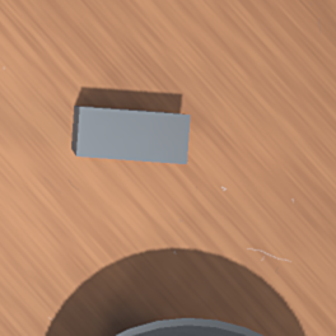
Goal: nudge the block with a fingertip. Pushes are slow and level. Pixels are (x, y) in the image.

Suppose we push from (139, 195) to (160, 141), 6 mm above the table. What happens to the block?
It slides, and turns counterclockwise by about 30° (seen from above).
